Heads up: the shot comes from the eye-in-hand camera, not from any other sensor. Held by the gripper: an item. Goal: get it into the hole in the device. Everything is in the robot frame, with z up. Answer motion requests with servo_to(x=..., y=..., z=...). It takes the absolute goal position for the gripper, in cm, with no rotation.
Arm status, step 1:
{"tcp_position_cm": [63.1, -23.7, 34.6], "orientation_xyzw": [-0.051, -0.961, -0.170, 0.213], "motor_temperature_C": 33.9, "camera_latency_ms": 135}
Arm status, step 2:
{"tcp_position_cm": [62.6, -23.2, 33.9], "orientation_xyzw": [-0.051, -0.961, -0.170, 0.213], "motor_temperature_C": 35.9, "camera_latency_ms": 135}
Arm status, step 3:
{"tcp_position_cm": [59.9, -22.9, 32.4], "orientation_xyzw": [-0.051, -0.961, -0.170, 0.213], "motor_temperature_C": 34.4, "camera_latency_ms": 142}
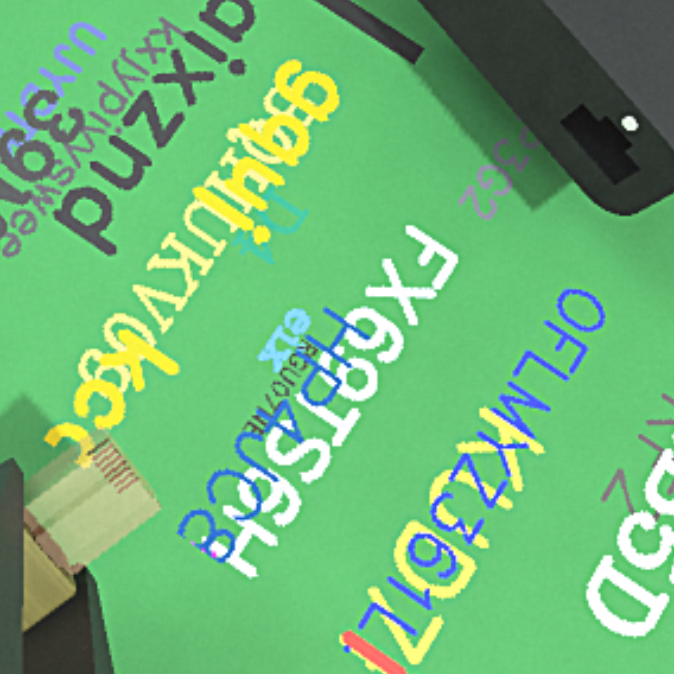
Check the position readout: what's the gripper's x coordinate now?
59.9

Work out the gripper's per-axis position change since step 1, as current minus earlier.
[-3.2, 0.8, -2.2]

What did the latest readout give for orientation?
[-0.051, -0.961, -0.170, 0.213]
